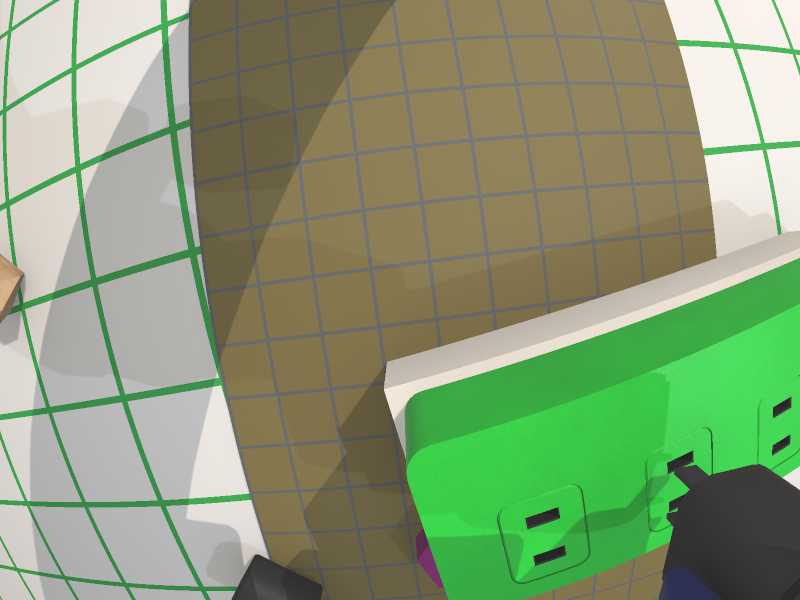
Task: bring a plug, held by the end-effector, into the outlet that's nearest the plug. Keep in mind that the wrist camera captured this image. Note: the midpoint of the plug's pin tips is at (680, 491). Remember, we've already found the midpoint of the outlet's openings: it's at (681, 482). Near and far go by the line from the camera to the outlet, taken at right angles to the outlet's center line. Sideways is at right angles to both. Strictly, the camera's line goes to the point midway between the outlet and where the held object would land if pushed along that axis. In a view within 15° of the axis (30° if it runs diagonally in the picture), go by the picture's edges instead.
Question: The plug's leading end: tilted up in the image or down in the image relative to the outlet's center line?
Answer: up

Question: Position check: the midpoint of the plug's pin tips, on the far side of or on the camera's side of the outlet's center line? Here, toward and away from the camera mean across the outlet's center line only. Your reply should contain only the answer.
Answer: camera's side

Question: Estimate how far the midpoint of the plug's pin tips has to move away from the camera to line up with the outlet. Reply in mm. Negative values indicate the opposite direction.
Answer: 3.7

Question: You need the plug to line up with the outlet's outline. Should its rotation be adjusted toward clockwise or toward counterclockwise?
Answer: It should be adjusted toward counterclockwise.

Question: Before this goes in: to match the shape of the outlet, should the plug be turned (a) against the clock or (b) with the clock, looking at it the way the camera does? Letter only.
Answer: a

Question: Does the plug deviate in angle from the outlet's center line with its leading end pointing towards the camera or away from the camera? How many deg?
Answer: 4° away

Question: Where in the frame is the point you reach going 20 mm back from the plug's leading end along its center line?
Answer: (719, 531)

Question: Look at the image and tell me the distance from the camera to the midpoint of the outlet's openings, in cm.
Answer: 12.9 cm

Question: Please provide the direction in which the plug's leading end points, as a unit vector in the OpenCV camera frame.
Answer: [0.09, -0.08, 0.99]

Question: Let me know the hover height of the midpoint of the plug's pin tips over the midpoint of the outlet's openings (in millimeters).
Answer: 5.6

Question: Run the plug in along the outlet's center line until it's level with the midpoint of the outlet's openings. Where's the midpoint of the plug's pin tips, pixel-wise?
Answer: (669, 481)

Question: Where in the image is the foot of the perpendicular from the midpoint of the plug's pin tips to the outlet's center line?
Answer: (692, 491)
